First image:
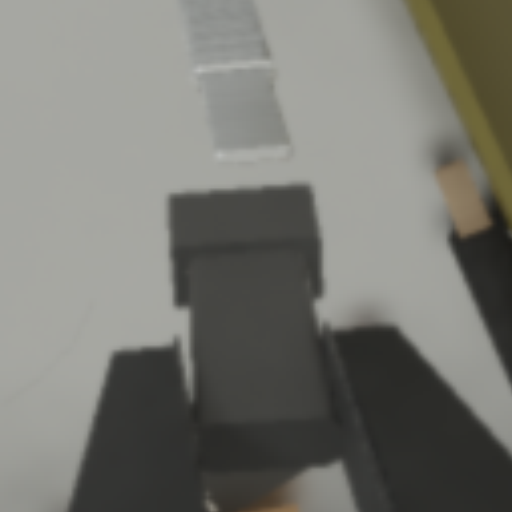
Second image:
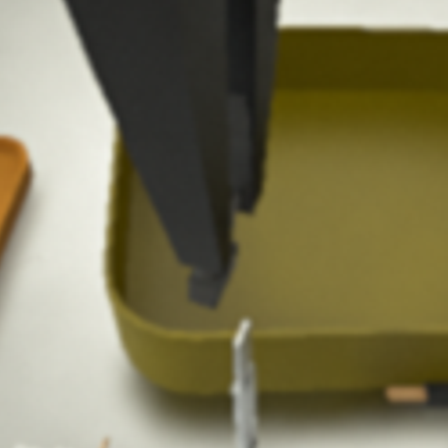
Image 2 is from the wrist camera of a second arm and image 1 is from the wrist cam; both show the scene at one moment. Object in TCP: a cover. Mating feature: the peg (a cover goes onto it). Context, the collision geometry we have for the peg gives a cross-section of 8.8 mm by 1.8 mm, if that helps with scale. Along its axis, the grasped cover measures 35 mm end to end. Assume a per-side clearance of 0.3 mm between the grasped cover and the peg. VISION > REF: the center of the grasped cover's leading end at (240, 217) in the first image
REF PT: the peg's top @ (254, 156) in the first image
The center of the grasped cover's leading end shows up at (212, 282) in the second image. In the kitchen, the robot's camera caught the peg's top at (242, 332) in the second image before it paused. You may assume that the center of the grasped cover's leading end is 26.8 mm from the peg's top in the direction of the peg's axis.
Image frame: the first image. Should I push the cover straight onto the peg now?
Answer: No. Swing the cover's tail end 3 degrees right and 6 degrees towards the camera, pivoting on its leading end. Shift the cover 3.0 mm right and 6.2 mm away from the camera. Then slide it straight on.
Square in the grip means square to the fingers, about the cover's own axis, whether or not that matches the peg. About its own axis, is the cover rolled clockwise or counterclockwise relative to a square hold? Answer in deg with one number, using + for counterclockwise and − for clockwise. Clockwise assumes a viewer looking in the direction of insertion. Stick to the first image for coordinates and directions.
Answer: 0
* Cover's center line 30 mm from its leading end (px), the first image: (262, 404)
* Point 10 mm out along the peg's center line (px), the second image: (241, 312)
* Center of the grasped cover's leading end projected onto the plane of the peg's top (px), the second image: (217, 338)
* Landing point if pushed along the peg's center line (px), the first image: (217, 115)
